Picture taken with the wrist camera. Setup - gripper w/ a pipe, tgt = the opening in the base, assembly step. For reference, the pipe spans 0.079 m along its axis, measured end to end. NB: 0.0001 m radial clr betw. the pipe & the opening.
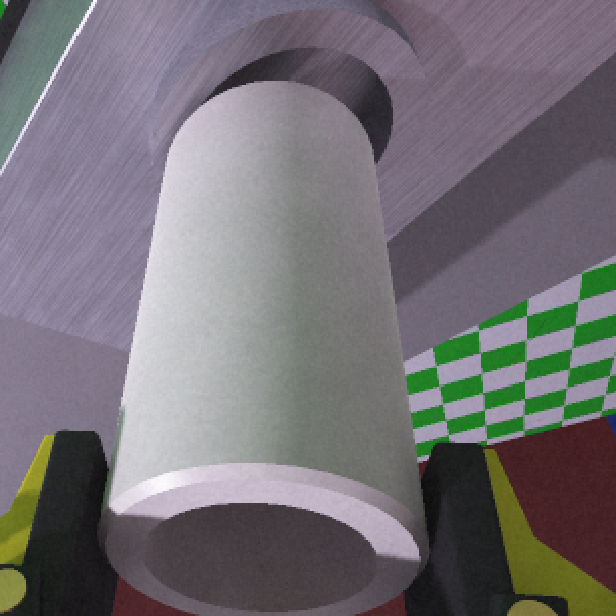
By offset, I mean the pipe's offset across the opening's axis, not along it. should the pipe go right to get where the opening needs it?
yes
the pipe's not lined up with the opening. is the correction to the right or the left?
to the right
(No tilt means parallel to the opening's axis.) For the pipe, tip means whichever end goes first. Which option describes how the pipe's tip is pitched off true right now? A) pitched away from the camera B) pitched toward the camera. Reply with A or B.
A
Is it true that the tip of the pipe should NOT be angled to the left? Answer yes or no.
no
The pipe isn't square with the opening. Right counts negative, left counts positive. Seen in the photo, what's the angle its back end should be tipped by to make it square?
-8°
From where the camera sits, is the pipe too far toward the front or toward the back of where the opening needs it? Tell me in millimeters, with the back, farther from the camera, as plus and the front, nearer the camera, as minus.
+1.5 mm
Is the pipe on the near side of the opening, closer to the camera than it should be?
No
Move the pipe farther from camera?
No
